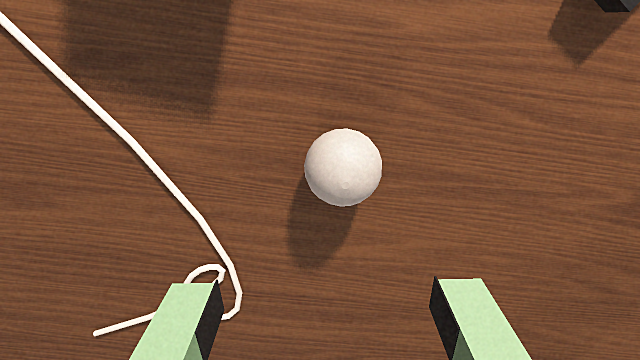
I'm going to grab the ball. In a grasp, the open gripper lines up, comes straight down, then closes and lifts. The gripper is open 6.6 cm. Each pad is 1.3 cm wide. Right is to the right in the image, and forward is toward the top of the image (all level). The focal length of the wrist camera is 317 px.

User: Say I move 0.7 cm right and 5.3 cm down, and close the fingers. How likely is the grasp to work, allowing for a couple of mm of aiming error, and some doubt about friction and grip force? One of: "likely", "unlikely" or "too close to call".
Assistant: unlikely

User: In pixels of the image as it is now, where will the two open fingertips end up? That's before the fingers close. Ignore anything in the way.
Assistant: (269, 207) and (411, 205)

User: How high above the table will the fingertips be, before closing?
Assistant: 3.4 cm

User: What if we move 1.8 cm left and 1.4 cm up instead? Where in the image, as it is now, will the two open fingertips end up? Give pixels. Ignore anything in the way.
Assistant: (143, 334) and (383, 330)

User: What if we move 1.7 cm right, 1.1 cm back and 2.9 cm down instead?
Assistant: (284, 260) and (445, 257)

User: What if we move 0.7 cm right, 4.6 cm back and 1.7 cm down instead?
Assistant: (263, 344) and (418, 342)

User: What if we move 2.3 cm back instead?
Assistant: (230, 342) and (421, 339)

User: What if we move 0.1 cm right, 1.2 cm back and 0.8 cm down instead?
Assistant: (234, 302) and (420, 299)

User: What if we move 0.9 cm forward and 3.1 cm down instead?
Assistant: (240, 217) and (410, 214)

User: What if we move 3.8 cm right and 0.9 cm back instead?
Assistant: (339, 315) and (542, 312)
